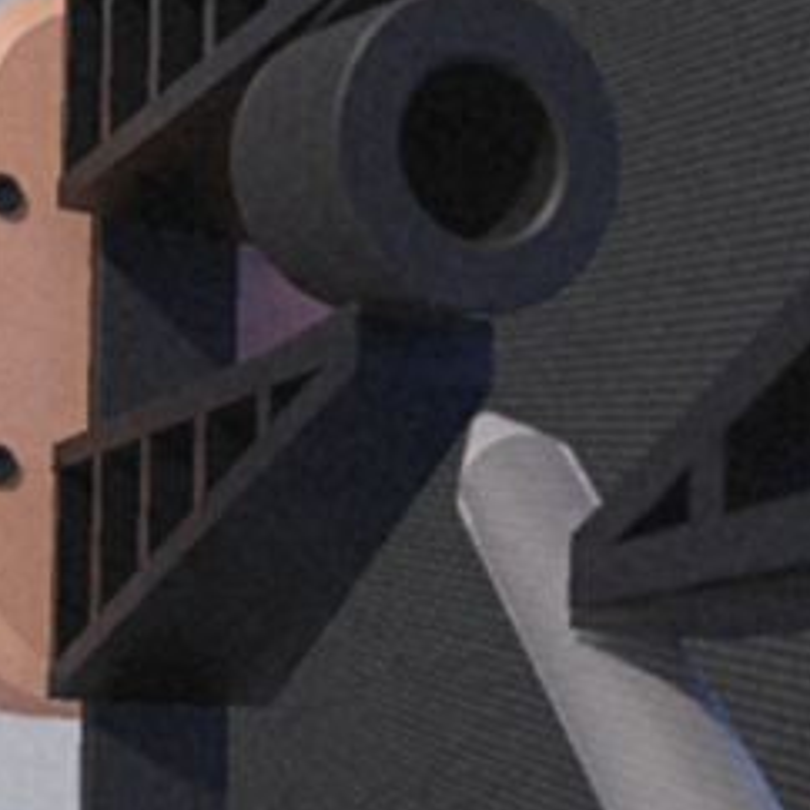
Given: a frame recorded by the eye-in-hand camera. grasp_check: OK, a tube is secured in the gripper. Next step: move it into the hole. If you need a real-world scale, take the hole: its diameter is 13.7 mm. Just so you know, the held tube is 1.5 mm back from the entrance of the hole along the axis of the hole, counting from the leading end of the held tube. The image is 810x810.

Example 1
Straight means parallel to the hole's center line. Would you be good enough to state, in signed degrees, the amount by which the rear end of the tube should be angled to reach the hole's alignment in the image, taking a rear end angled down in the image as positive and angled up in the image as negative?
-28°
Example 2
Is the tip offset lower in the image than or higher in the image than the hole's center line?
lower
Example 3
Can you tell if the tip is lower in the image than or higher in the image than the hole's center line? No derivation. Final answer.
lower
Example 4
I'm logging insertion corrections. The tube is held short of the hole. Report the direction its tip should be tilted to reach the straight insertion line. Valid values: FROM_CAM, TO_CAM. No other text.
TO_CAM
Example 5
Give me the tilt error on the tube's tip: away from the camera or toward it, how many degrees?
Away from the camera, 7°
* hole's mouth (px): [484, 152]
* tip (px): [486, 426]
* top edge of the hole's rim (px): [481, 60]
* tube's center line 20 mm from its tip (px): [562, 570]
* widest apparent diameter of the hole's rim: 183 px
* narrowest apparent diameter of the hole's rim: 155 px
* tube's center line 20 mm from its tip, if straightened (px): [599, 443]
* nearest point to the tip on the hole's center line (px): [492, 151]
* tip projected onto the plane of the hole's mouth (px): [478, 425]
